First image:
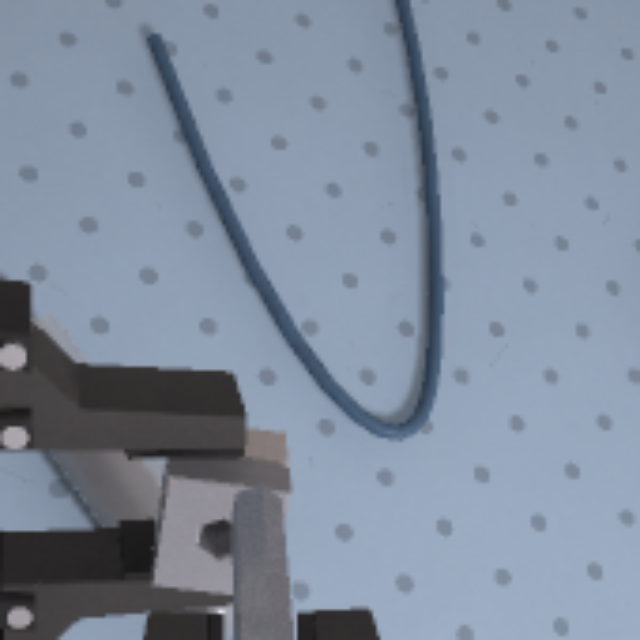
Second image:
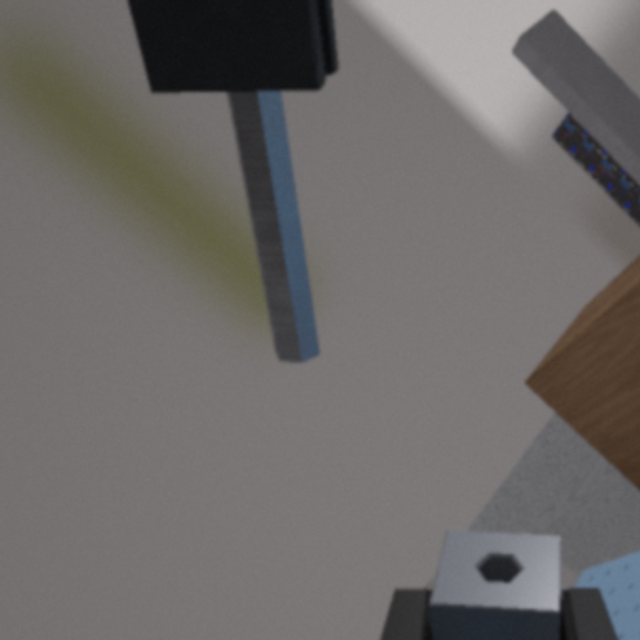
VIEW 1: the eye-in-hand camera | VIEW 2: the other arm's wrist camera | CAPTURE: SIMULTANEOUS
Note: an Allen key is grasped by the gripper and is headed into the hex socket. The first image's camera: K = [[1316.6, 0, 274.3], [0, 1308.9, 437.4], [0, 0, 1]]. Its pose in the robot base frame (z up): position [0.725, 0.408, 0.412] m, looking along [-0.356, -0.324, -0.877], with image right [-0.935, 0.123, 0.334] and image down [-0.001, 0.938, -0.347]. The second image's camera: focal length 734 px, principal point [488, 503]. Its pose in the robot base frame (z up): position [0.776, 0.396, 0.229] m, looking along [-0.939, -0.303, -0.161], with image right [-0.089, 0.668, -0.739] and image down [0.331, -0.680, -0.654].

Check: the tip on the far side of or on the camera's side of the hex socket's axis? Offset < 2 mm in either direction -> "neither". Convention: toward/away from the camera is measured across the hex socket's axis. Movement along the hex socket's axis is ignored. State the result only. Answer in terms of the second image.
Far side
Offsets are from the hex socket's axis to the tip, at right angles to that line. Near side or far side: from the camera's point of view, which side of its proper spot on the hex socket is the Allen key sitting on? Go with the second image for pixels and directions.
Far side
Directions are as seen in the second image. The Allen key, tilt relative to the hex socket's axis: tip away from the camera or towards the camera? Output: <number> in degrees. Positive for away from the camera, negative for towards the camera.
0
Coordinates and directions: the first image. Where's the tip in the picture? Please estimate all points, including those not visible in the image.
[256, 505]
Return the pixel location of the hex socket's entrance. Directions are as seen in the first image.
[219, 540]
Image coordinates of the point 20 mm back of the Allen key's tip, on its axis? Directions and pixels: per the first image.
[261, 586]
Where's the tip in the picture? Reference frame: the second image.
[297, 355]
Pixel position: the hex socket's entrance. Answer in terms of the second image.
[499, 567]
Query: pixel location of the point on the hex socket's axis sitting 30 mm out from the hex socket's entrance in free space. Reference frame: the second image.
[500, 426]
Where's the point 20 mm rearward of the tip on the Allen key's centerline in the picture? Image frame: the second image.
[275, 223]
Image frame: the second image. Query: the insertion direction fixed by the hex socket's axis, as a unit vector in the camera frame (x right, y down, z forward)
[0.00, 0.81, 0.58]
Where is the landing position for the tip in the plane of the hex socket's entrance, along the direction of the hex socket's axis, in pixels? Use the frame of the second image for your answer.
[331, 557]
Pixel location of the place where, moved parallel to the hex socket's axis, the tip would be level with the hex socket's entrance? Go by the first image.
[249, 379]
